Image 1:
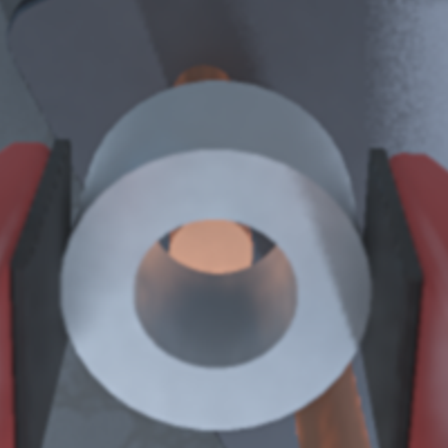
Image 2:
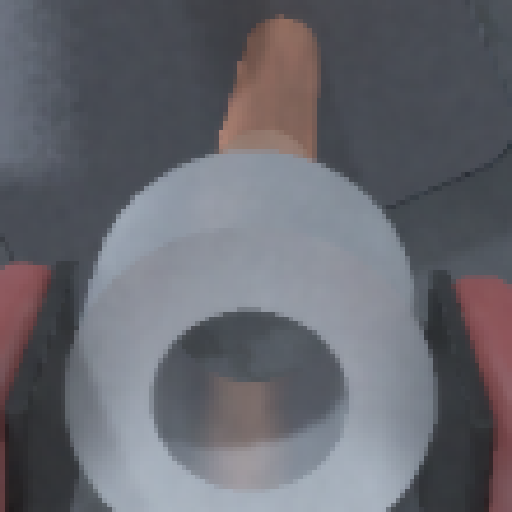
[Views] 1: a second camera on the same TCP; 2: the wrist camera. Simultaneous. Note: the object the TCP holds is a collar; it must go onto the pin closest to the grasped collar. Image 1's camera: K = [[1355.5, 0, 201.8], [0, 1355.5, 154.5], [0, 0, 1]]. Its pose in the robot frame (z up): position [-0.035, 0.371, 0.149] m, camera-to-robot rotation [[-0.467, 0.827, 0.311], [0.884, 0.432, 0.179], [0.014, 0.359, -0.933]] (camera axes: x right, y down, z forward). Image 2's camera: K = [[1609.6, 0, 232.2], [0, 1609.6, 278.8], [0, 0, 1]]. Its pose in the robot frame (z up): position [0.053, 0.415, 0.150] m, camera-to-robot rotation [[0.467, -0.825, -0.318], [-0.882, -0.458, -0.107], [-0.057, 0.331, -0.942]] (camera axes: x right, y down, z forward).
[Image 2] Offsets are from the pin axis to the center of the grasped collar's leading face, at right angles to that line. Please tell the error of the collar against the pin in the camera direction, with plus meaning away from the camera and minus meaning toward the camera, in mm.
+8.4 mm

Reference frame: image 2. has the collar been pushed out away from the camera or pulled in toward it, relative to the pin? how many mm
pushed out away from the camera, 8.4 mm

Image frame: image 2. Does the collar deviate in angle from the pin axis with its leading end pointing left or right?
Left

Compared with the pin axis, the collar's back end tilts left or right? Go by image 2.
Right

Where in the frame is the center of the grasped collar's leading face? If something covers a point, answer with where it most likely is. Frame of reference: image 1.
(217, 208)

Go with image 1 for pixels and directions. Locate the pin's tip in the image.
(211, 254)

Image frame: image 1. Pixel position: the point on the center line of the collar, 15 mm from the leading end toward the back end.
(216, 273)

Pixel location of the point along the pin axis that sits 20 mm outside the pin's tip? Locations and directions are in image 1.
(215, 347)

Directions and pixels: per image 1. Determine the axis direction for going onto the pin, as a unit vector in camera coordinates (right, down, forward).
[-0.01, -0.36, 0.93]

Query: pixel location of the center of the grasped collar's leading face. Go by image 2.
(252, 303)

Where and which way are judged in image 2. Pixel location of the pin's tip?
(263, 179)

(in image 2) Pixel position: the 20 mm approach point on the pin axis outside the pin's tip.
(252, 255)

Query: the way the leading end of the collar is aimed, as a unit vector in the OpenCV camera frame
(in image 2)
[0.02, -0.34, 0.94]

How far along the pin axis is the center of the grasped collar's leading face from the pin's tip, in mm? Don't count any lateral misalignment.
7.3 mm

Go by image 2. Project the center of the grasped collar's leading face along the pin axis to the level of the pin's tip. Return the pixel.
(256, 274)

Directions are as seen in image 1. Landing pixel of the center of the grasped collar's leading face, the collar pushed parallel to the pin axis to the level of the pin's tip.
(216, 179)

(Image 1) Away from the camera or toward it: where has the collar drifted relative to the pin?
Toward it

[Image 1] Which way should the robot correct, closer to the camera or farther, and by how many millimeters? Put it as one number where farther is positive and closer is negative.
+8.4 mm
